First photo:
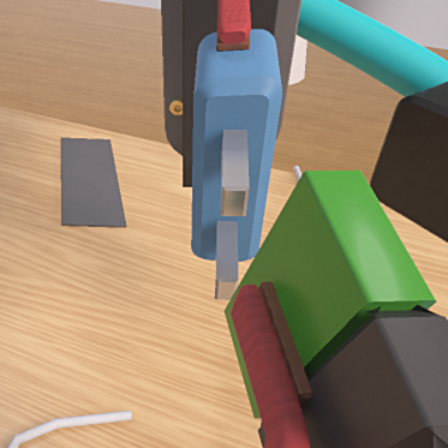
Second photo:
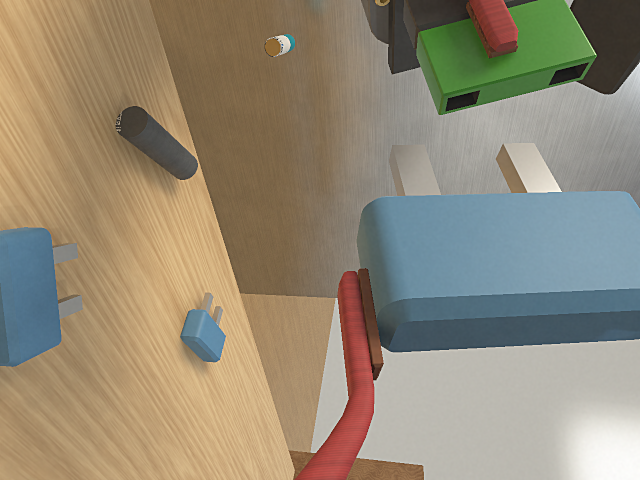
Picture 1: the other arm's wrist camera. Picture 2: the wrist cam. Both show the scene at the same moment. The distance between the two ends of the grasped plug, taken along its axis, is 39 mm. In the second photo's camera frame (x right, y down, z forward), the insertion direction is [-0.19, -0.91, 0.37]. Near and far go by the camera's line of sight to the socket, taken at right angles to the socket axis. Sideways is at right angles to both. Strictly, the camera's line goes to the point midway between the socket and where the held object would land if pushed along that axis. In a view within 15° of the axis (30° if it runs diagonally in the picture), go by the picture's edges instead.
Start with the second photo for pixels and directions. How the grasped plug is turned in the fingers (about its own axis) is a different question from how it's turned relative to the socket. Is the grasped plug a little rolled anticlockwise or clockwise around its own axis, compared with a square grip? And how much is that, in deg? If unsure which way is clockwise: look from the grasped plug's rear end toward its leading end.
0.0°

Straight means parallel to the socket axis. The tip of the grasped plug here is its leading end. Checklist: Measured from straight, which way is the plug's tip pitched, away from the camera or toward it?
The tip is pitched 16.3° away from the camera.

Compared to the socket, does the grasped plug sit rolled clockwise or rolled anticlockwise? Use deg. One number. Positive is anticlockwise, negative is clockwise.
-12.7

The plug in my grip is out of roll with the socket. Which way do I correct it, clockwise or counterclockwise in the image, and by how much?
Counterclockwise, by 12.7°.
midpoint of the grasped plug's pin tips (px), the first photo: (229, 251)
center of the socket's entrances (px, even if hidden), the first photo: (280, 251)
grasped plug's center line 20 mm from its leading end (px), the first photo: (229, 179)
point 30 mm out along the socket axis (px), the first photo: (226, 113)
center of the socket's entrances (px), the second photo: (514, 87)
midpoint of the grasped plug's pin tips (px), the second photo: (460, 150)
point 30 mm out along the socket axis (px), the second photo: (574, 216)
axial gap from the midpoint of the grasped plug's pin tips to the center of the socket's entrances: 11.5 mm
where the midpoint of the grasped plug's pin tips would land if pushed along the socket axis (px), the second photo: (442, 104)
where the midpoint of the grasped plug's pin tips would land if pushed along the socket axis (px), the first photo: (247, 308)
